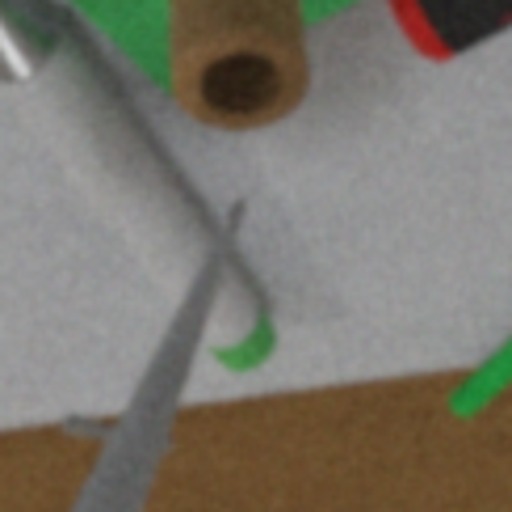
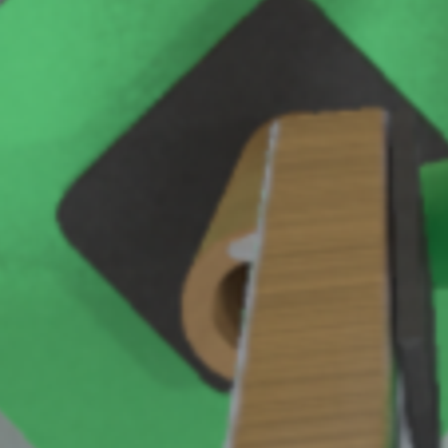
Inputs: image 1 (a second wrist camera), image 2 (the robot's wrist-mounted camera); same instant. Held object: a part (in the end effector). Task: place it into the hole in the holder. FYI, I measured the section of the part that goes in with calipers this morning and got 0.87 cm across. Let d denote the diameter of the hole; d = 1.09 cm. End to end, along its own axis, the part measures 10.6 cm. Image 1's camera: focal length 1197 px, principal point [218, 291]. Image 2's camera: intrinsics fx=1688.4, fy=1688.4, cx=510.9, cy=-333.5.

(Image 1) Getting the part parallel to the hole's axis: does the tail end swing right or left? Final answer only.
right
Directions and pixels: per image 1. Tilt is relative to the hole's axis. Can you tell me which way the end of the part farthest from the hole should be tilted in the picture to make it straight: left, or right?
Right
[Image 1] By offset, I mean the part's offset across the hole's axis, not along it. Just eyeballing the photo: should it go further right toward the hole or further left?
It should go further right.
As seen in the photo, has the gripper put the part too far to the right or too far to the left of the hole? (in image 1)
It has put it too far to the left.
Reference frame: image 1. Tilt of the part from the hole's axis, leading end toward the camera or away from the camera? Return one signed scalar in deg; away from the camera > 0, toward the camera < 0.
-13
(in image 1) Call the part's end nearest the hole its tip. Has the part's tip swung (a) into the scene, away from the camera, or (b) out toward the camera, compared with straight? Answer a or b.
b
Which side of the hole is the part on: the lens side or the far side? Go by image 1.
the far side
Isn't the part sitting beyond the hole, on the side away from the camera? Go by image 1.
Yes
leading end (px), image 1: [242, 200]
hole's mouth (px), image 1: [241, 85]
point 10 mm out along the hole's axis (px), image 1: [245, 144]
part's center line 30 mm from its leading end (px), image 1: [150, 412]
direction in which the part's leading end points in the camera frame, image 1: [0.38, -0.87, 0.32]
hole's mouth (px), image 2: [259, 307]
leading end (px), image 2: [236, 249]
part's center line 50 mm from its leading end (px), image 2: [399, 230]
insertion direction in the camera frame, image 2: [-0.04, 0.02, 1.00]
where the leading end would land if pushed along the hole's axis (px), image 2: [247, 219]
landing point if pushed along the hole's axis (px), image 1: [237, 138]
